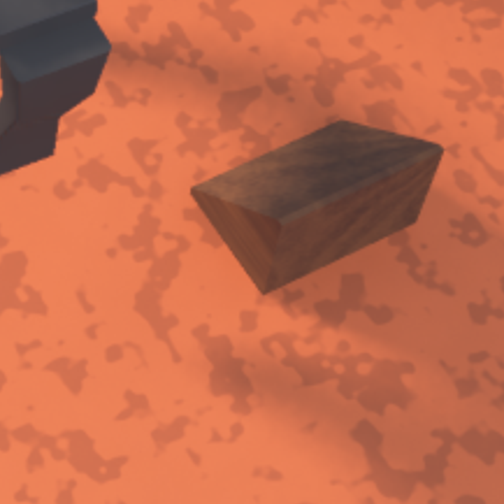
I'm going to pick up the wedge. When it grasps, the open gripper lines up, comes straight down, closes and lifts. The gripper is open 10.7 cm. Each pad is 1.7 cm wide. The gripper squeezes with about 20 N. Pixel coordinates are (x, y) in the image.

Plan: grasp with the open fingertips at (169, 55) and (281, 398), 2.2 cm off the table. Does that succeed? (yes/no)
no
